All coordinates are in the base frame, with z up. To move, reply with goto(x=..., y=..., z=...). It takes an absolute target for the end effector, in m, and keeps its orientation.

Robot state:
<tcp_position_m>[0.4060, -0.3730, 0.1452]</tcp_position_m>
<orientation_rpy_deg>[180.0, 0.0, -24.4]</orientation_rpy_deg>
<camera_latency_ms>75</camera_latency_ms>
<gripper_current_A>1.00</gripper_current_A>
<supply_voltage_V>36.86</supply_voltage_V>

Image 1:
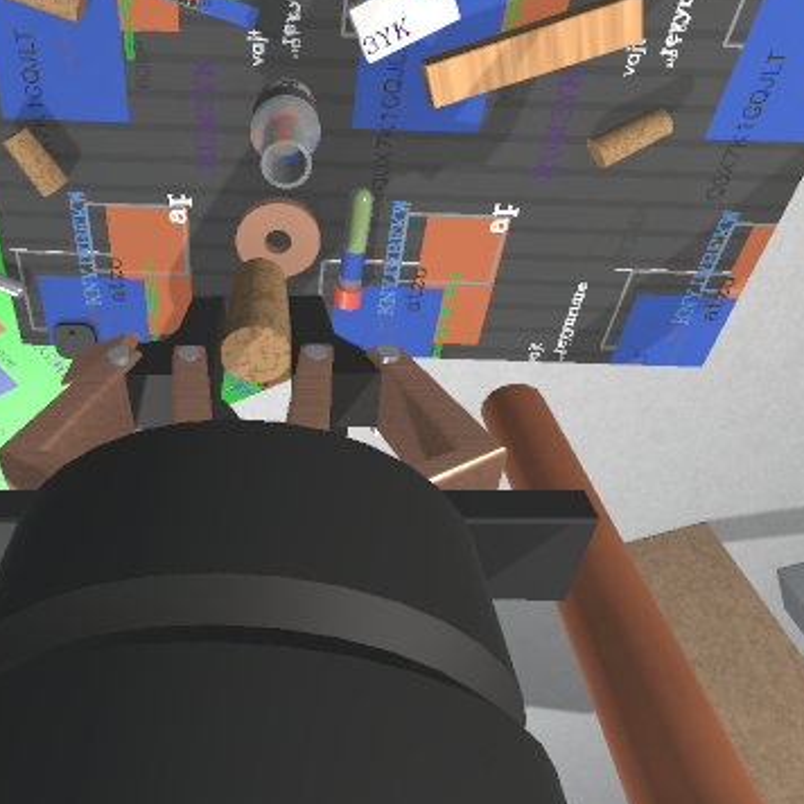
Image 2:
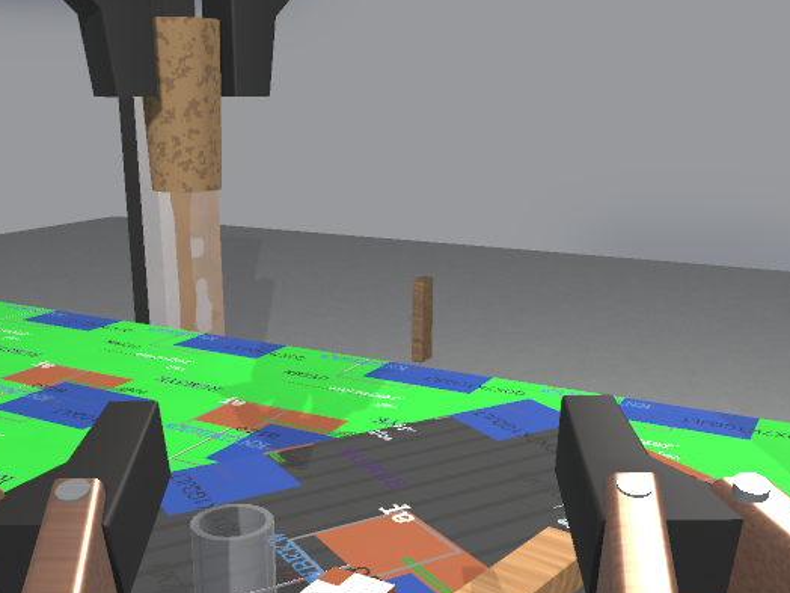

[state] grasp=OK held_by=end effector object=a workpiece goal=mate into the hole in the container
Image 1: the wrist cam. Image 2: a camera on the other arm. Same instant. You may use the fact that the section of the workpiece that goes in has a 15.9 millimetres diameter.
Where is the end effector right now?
[0.4060, -0.3730, 0.1452]
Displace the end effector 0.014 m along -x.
goto(x=0.3920, y=-0.3730, z=0.1452)
